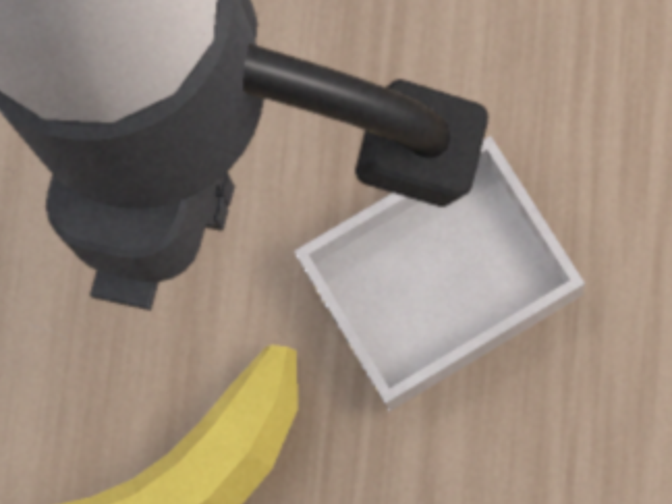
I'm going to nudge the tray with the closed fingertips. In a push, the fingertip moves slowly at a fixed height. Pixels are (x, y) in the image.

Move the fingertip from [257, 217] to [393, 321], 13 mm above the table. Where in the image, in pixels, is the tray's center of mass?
[440, 275]

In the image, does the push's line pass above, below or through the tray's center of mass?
Below it

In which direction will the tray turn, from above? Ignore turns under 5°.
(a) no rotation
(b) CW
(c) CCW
c
